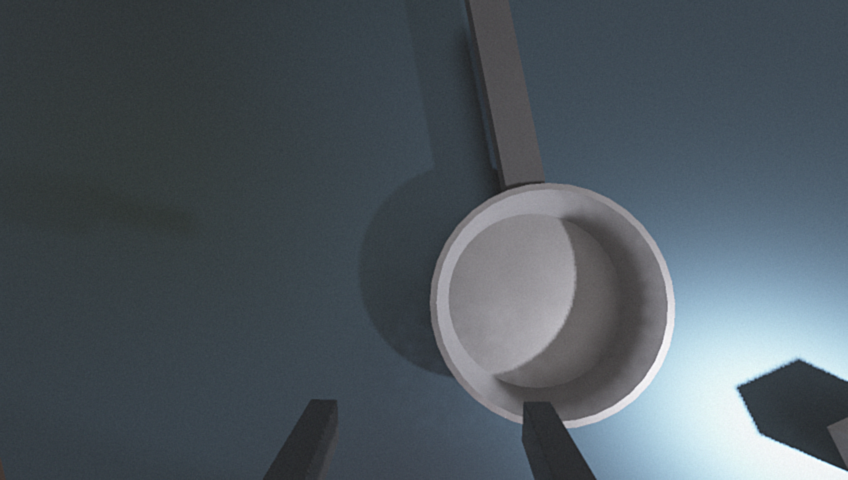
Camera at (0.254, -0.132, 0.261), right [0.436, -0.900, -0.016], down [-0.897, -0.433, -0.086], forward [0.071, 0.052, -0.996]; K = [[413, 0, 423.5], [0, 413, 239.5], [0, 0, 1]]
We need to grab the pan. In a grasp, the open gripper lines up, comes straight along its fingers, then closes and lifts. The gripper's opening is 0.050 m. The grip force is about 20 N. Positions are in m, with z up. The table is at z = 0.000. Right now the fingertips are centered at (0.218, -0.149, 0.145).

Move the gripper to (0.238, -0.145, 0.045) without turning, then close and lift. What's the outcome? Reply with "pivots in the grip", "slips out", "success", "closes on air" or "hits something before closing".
closes on air

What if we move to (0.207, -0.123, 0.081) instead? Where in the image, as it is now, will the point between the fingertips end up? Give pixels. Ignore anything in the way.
(363, 364)

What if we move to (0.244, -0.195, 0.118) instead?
(587, 383)
